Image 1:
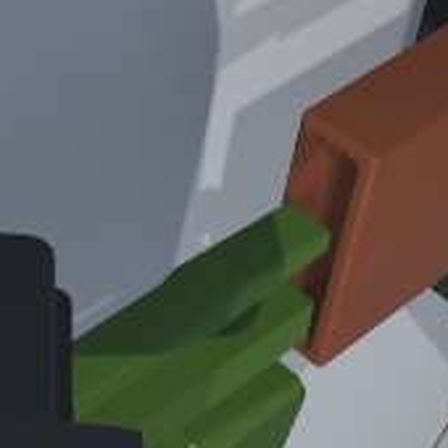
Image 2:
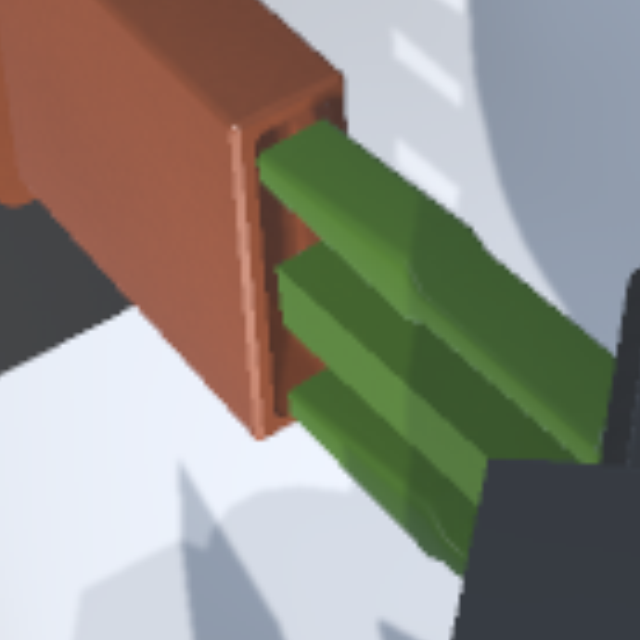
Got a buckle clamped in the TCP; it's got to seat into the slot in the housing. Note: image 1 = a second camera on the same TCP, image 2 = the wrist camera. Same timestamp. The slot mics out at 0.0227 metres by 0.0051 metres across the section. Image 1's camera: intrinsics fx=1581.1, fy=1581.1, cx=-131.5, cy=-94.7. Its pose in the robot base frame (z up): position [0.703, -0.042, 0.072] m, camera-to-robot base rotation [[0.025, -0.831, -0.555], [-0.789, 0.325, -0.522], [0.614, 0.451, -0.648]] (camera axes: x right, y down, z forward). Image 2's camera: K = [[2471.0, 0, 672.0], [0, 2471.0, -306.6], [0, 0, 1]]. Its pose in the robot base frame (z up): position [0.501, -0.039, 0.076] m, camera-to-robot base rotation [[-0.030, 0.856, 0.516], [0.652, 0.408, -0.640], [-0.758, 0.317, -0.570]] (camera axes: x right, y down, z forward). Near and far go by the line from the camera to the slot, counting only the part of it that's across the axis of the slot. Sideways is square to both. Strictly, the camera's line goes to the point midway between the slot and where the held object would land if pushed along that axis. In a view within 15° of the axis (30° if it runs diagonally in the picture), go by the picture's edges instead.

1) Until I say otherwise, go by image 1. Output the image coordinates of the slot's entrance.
[310, 245]
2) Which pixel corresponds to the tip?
[292, 301]
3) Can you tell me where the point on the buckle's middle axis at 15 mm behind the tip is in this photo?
[166, 388]
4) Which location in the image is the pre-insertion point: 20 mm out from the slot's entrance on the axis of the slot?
[146, 356]
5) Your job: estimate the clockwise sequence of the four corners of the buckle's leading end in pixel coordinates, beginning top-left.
[286, 200], [330, 232], [298, 396], [258, 362]
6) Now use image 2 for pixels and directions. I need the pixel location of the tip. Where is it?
[309, 271]
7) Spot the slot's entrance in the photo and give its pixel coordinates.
[302, 266]
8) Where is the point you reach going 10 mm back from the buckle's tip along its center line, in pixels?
[415, 366]
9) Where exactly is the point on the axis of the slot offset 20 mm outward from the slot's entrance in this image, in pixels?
[510, 473]
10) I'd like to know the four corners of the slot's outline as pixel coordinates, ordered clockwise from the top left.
[253, 136], [330, 99], [345, 382], [275, 423]
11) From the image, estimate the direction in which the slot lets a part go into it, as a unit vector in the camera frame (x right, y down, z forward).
[-0.65, -0.41, 0.64]
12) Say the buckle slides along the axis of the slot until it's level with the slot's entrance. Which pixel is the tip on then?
[275, 238]
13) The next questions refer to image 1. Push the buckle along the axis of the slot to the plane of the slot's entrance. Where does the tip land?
[318, 282]
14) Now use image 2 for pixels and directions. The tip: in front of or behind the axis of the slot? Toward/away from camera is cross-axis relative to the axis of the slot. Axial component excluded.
In front
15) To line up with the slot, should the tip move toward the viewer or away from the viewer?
Away
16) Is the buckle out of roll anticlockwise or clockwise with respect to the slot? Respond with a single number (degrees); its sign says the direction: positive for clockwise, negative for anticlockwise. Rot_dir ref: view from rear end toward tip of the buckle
-1
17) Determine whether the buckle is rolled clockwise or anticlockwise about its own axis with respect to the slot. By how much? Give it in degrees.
1° anticlockwise
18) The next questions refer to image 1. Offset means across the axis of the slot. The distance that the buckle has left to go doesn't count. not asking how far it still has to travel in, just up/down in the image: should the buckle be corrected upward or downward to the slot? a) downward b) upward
b
